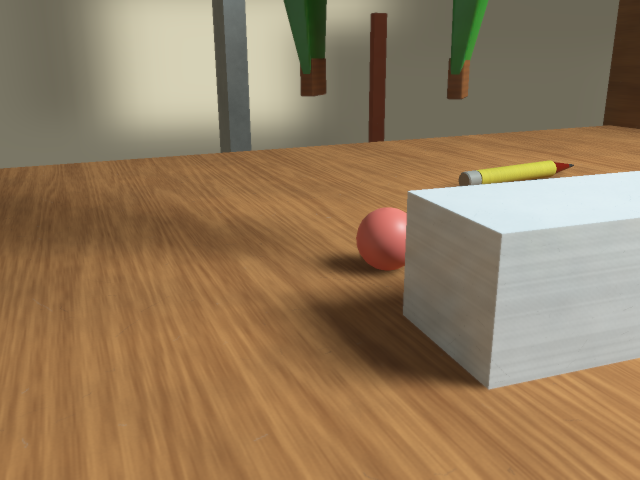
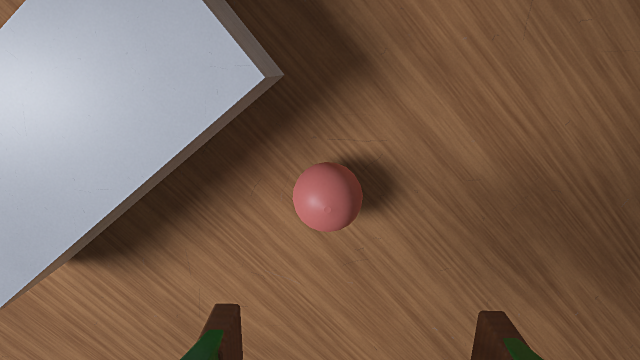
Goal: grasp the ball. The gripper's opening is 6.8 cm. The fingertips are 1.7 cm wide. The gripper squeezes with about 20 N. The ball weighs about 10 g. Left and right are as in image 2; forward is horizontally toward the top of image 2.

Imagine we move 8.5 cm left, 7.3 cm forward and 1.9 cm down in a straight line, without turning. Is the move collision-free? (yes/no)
yes
